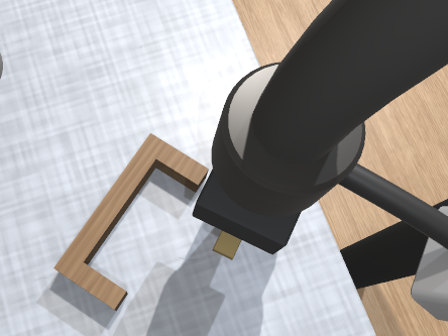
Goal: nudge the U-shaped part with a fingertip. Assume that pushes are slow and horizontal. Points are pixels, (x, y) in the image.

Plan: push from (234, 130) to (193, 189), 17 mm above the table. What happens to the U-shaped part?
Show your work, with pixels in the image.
In the image, it goes mostly down.
The center of mass is at (124, 214).
The push's line passes right of the center of mass.
Pushing down, right of the center of mass, turns it clockwise.
Answer: It slides, and turns clockwise by about 10° (seen from above).
